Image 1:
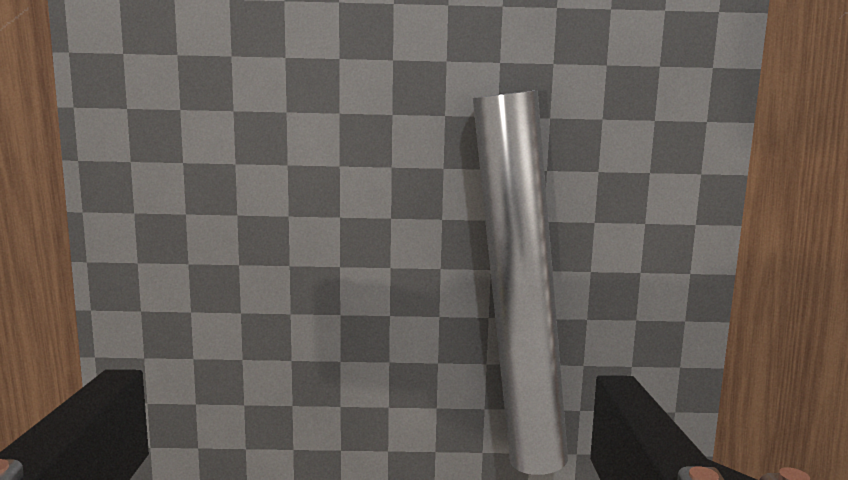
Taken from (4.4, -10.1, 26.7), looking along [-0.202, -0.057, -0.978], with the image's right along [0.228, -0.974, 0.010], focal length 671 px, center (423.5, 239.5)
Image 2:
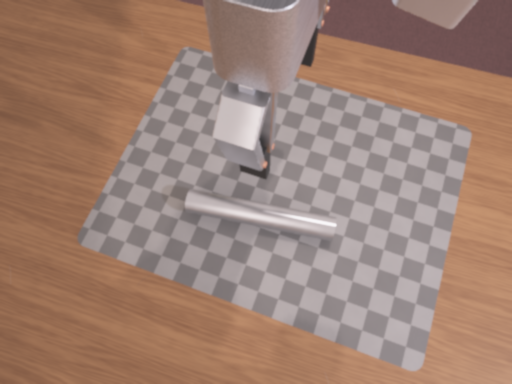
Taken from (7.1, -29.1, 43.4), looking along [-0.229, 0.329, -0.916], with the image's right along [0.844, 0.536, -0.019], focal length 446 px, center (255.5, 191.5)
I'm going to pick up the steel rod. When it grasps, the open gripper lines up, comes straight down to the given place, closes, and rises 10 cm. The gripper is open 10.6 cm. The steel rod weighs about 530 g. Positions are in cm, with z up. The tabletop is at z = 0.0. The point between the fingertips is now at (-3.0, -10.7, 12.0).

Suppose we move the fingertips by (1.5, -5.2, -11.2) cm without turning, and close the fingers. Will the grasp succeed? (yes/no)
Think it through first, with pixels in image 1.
Open fingertips: (391, 277) and (655, 281)
Their height above the table: 0.9 cm
Way in: clear.
The fingers overlap it by 1.5 cm from their tips.
Width at the pads: 2.6 cm
Once gripped, the pads press on it head-on.
Weight: about 530 g
Center of mass: (522, 287), 0.2 cm horizontally from the middle of where it's gripped
The pads can hold that.
Answer: yes

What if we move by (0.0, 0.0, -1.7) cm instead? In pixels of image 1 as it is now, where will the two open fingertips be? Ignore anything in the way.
(171, 384) and (576, 388)

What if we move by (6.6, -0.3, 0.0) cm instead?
(202, 143) and (689, 151)

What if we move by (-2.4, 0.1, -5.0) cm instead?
(194, 407) and (530, 411)
